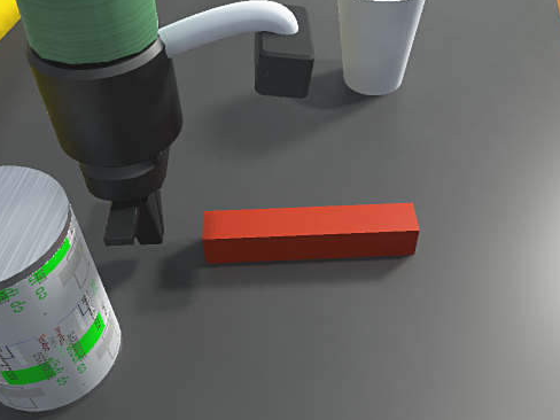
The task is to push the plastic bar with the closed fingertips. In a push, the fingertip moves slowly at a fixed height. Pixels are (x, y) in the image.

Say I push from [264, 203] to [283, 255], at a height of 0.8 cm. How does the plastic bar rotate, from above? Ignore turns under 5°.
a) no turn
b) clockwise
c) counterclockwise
c
